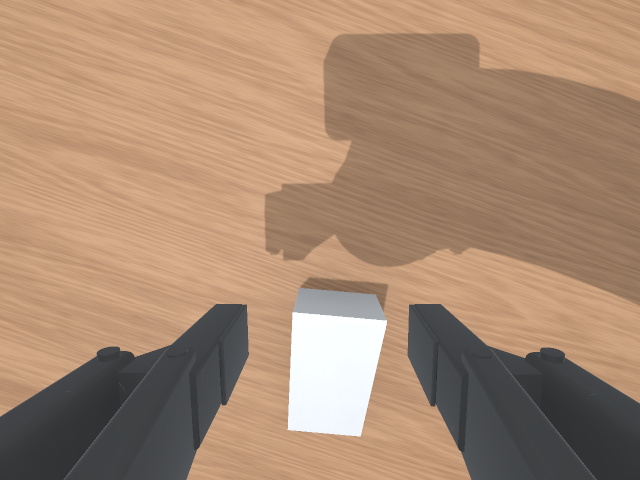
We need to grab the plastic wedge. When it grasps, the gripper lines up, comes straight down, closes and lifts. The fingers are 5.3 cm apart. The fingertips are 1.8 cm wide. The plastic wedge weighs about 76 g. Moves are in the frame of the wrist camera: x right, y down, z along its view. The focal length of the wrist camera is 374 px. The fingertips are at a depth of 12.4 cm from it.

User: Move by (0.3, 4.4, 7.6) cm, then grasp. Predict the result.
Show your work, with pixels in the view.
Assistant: Open fingertips: (281, 378) and (380, 378)
Their height above the table: 2.0 cm
Way in: clear.
The fingers overlap it by 0.8 cm from their tips.
Width at the pads: 4.4 cm
Once gripped, the pads press on it about 10° from head-on.
Weight: about 76 g
Center of mass: (332, 353), 1.0 cm horizontally from the middle of where it's gripped
The pads can hold that.
Answer: It's held firmly, and lifts cleanly.
